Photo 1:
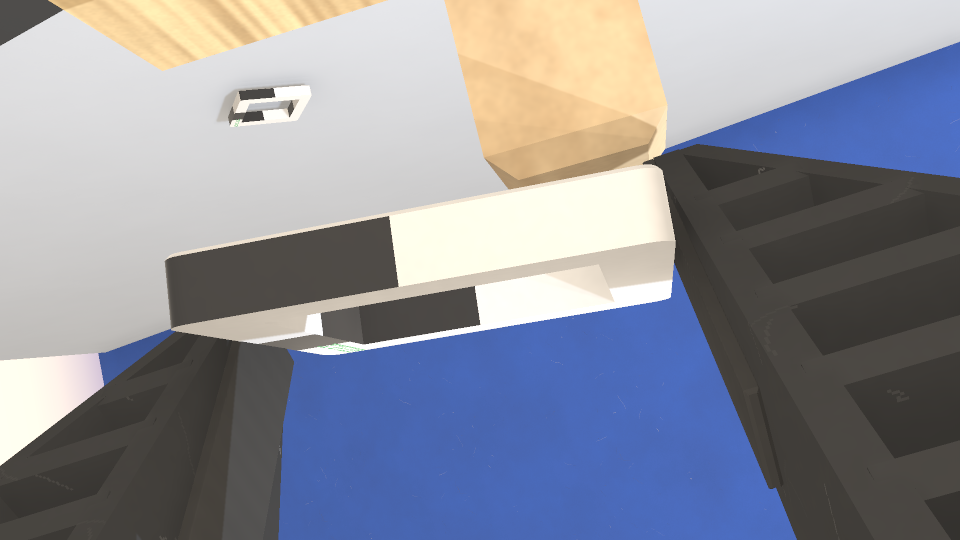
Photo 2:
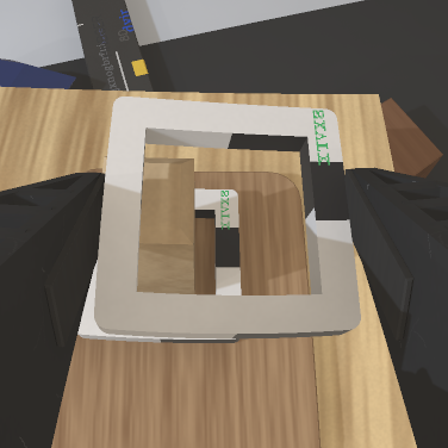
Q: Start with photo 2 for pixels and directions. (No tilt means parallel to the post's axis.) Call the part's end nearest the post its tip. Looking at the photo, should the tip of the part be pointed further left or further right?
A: It should be pointed further right.
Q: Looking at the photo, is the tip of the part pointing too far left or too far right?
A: It's pointing too far left.
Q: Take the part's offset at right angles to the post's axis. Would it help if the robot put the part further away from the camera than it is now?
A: Yes
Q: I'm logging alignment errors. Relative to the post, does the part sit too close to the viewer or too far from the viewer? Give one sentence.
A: It sits too close to the viewer.
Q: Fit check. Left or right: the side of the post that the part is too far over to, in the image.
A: Right
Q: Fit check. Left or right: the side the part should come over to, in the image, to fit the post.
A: Left
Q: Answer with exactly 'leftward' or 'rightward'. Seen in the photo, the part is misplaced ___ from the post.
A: rightward
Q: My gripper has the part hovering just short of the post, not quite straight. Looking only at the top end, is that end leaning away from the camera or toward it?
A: Toward the camera.
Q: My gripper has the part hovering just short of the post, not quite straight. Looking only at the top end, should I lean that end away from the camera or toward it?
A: Away from the camera.
